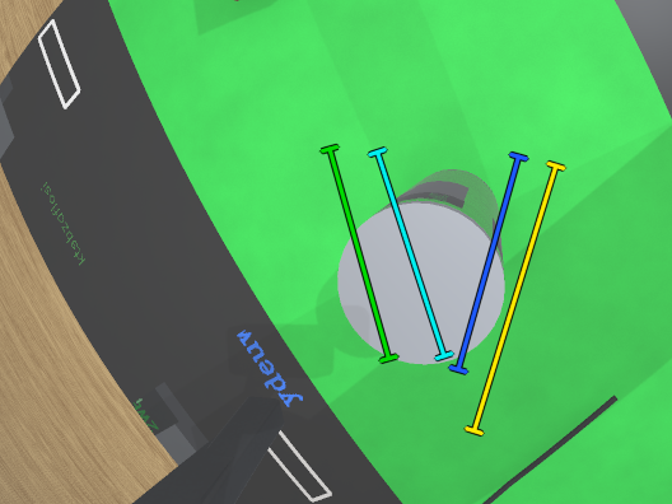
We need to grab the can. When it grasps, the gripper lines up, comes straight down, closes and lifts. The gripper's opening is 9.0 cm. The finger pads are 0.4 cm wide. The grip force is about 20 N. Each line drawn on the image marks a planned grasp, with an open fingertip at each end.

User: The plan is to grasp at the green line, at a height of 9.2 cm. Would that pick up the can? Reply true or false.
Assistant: false
